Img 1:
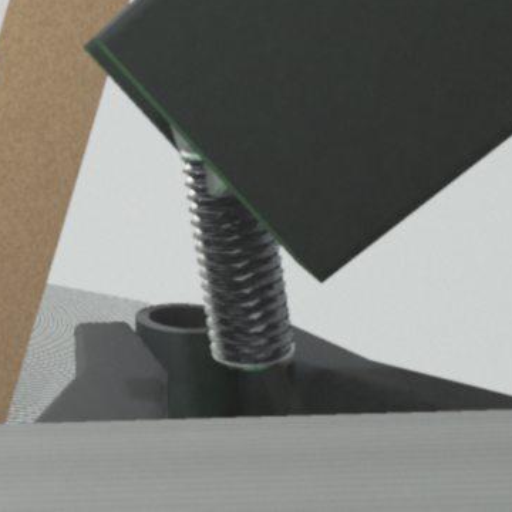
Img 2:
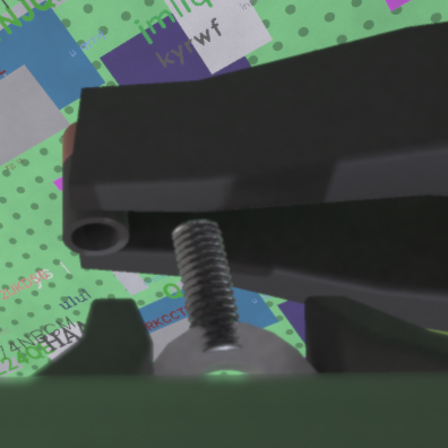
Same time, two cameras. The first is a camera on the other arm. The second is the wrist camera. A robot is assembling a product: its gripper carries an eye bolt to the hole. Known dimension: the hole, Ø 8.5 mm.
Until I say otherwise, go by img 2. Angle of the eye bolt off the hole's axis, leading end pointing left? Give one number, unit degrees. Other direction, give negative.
+3
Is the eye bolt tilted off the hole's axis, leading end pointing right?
No
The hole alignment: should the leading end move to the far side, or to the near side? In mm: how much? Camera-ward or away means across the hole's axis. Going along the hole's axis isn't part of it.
2 mm to the far side
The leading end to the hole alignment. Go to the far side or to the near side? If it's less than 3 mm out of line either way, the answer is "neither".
neither
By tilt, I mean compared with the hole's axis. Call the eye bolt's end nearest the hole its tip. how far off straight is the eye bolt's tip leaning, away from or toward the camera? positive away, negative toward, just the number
-9°
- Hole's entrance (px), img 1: (185, 317)
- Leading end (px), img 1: (253, 353)
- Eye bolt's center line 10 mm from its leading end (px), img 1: (238, 255)
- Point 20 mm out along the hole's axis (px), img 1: (183, 147)
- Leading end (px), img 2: (195, 229)
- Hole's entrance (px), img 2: (95, 237)
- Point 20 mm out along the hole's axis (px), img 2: (99, 347)
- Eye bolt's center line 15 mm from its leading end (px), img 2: (213, 317)
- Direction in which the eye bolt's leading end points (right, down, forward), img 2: [-0.08, -0.82, 0.56]
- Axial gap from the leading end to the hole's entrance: 2 mm
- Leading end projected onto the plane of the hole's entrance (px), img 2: (194, 222)
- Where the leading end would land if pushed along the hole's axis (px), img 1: (253, 368)
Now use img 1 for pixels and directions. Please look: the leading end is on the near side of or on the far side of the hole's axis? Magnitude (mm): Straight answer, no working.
15 mm to the near side
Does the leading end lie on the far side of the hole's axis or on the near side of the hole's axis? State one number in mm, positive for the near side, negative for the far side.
+15
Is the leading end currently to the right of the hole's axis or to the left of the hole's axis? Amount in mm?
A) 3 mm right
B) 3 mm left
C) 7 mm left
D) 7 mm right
D
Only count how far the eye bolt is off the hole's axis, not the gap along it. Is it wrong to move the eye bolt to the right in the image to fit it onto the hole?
Yes
